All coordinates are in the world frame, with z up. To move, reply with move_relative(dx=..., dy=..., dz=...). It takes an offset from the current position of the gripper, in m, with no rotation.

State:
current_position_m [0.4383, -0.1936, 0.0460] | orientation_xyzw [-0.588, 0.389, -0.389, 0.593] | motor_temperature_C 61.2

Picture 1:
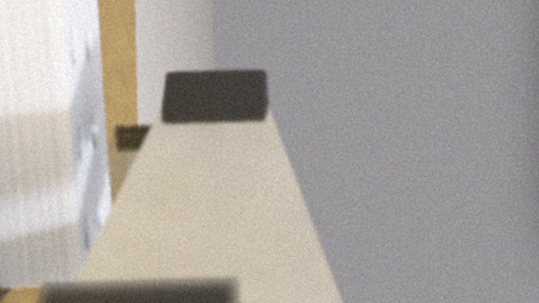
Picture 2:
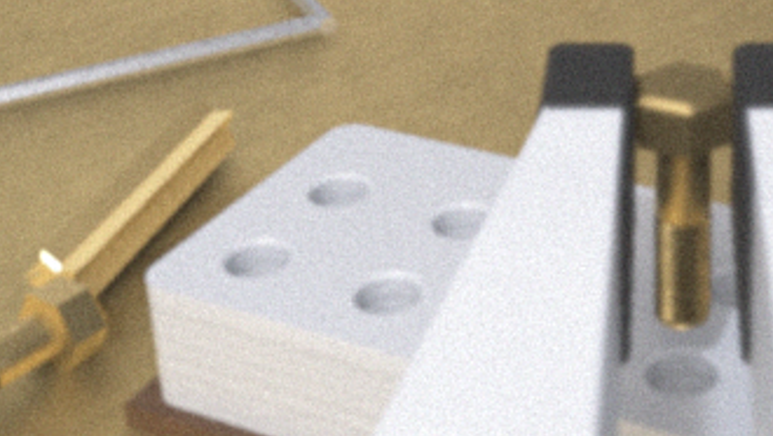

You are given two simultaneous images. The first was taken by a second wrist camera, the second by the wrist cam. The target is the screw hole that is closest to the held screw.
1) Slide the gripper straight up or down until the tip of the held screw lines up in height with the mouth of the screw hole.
move_relative(dx=0.0000, dy=0.0000, dz=-0.0067)

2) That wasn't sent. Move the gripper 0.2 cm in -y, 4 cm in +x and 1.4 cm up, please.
move_relative(dx=0.0400, dy=-0.0020, dz=0.0140)
